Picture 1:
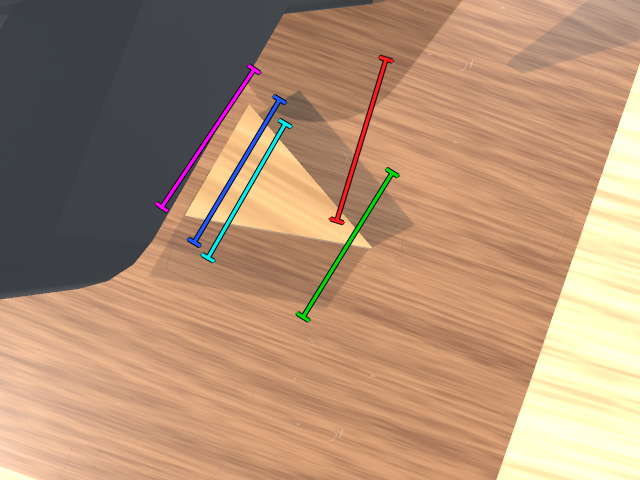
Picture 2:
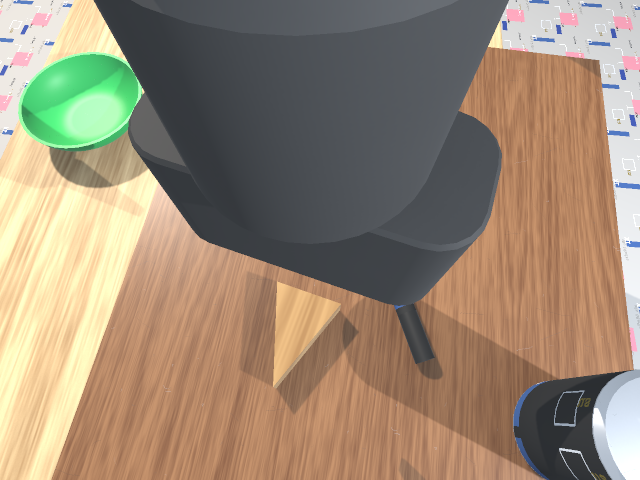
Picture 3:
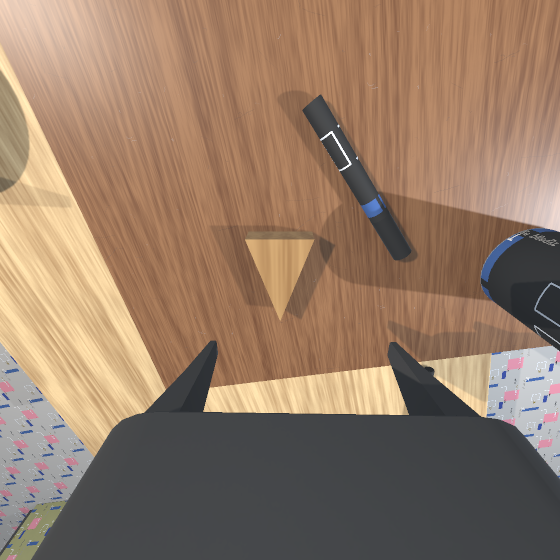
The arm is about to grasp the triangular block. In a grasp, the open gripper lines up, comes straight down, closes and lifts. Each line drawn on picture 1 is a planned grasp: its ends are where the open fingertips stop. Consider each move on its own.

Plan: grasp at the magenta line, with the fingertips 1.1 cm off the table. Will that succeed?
No

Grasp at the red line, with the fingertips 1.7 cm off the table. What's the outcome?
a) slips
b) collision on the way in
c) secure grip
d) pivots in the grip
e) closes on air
b

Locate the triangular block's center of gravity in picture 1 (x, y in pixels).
(270, 191)
